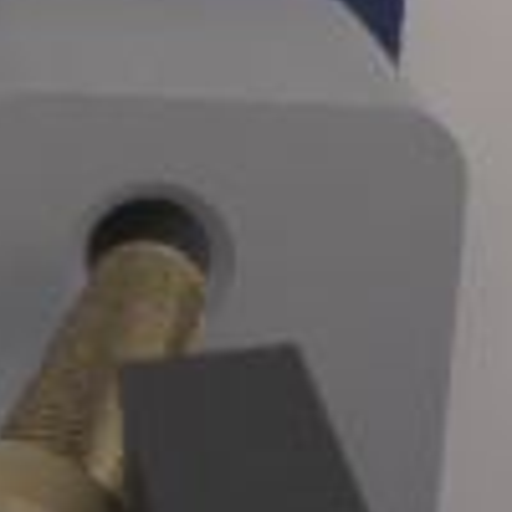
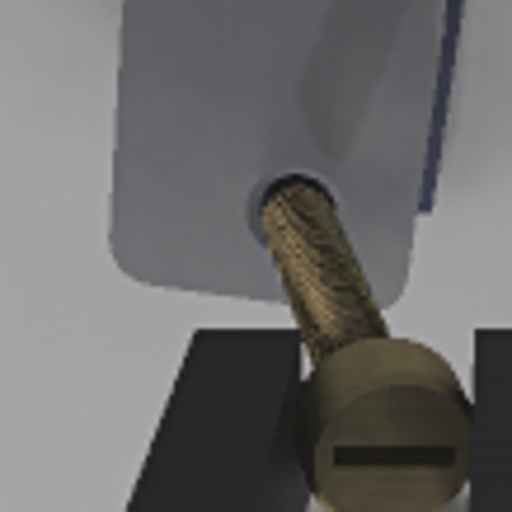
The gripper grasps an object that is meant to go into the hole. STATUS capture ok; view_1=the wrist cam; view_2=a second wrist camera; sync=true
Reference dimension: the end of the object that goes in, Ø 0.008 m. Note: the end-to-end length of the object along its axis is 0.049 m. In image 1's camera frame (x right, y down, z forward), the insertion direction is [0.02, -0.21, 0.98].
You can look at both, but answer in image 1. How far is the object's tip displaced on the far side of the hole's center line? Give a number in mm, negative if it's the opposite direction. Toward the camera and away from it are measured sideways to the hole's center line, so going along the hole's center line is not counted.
1.0
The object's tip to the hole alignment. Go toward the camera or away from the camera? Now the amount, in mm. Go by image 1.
toward, 1.0 mm
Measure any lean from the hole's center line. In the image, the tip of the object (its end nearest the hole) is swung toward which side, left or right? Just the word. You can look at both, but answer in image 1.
right
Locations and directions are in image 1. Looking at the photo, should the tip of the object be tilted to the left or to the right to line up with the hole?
To the left.
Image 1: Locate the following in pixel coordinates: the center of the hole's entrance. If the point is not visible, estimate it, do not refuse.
(149, 263)
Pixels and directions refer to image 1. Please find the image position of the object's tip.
(148, 297)
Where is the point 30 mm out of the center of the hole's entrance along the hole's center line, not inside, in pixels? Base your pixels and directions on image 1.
(206, 432)
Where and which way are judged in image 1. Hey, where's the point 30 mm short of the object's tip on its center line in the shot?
(55, 483)
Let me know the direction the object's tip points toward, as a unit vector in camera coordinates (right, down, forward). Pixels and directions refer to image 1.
[0.29, -0.23, 0.93]
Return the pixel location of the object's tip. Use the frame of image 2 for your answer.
(297, 218)
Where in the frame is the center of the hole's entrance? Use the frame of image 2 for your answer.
(296, 214)
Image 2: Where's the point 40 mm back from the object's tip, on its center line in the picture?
(372, 401)
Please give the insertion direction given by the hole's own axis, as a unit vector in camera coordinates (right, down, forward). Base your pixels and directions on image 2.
[0.00, -0.45, 0.89]
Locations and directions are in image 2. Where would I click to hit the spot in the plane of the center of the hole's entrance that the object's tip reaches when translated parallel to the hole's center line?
(301, 205)
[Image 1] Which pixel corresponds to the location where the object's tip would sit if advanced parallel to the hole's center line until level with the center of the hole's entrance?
(142, 280)
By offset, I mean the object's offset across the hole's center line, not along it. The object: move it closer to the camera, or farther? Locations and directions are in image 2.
Farther
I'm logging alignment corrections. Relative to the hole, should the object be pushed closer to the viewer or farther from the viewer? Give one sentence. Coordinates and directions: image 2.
It should be pushed farther from the viewer.
